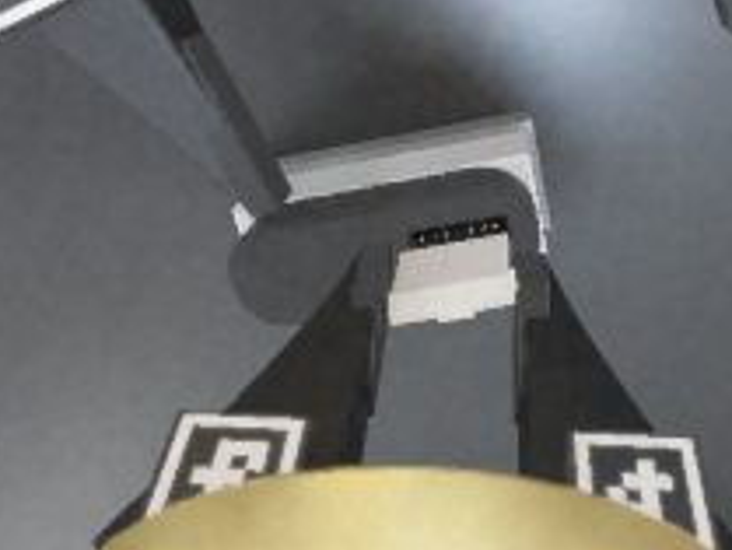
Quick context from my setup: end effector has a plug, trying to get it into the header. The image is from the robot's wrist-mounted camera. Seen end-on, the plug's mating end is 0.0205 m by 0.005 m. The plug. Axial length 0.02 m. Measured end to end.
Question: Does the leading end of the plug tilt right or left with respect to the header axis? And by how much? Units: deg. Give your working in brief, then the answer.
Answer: Leading end at (456, 254)
20 mm back along its center line: (451, 299)
If it were straight, that would be at (451, 299)
The difference has a component of 0.8 px right
At about 6.01 px/mm, that's 0.8 / 6.01 = 0.1 mm
Its rear end leans asin(0.1 / 20) = 0° that way
Final answer: 0°
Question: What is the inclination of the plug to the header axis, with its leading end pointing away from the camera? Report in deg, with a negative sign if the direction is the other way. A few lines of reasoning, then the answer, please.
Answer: Leading end at (456, 254)
20 mm back along its center line: (451, 299)
If it were straight, that would be at (451, 299)
The difference has a component of 0.2 px towards the camera
At about 5.45 px/mm, that's 0.2 / 5.45 = 0.0 mm
Its rear end leans asin(0.0 / 20) = 0° that way
Final answer: 0
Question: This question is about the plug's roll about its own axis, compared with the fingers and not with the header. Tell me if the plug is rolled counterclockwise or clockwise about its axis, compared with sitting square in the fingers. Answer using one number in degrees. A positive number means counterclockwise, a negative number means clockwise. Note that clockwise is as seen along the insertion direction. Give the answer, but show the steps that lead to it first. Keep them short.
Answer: Across its leading end, its midline runs from (403, 263) to (509, 244)
Square in the fingers, that would run from (402, 251) to (510, 257)
So it's rolled about 14° counterclockwise
Final answer: 14
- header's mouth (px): (458, 235)
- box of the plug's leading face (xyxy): [400, 232, 511, 275]
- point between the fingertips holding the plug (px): (454, 264)
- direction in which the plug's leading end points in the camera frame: [-0.01, -0.35, 0.94]
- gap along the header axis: 10.1 mm
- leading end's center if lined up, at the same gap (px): (456, 254)
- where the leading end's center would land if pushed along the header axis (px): (458, 235)
